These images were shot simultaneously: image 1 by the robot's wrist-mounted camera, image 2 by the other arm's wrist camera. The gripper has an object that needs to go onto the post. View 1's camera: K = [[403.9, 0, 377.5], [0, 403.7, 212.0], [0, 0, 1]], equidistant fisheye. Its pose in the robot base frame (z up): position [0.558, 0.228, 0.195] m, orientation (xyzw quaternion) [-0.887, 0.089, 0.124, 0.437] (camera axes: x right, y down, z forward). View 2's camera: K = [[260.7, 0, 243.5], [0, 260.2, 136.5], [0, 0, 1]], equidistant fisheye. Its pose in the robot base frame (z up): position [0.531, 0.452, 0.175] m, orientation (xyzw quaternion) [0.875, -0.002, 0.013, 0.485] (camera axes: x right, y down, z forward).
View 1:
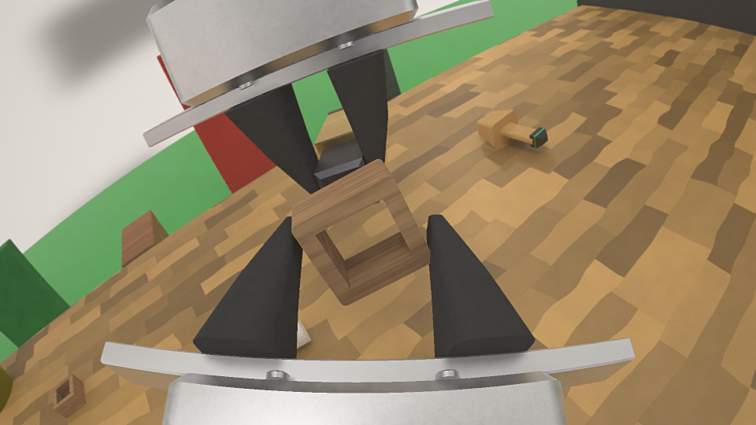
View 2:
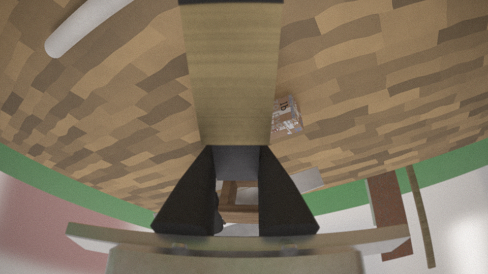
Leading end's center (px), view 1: (358, 221)
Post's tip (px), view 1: (346, 190)
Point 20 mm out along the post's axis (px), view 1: (342, 218)
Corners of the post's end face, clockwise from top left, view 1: (320, 179), (358, 166), (372, 201), (335, 213)
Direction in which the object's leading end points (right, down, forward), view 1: [-0.18, -0.41, 0.90]
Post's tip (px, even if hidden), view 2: (237, 166)
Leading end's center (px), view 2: (247, 188)
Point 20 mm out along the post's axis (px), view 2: (238, 188)
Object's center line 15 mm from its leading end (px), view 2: (251, 201)
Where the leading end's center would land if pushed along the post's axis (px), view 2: (247, 164)
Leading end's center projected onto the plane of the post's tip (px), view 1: (360, 190)
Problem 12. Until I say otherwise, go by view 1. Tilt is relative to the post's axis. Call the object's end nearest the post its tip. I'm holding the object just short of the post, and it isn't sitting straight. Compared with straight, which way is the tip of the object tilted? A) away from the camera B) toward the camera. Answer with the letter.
A
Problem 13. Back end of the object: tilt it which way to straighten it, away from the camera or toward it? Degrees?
Away from the camera, 4°
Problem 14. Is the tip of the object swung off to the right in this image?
No.
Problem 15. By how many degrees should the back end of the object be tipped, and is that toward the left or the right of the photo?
10°, toward the left.
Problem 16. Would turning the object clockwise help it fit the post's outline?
Yes.
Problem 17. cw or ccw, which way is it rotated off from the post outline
ccw
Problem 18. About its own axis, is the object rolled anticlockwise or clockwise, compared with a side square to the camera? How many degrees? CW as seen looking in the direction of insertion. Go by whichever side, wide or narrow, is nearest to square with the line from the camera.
Anticlockwise, 12°
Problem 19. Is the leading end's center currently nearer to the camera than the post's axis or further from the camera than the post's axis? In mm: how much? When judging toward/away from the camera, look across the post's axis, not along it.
Nearer, 0.9 mm
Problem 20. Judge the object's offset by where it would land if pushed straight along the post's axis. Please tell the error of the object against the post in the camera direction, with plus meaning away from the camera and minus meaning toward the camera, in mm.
-0.9 mm
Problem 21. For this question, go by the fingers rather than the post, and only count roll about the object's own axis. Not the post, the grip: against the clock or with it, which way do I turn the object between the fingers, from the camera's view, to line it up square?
with
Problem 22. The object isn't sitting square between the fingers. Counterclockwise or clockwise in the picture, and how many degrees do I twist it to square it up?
Clockwise, 26°
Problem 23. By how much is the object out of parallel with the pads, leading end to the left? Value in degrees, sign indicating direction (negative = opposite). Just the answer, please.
10
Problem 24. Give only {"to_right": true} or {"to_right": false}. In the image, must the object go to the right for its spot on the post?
{"to_right": false}
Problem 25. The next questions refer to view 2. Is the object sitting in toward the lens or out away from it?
out
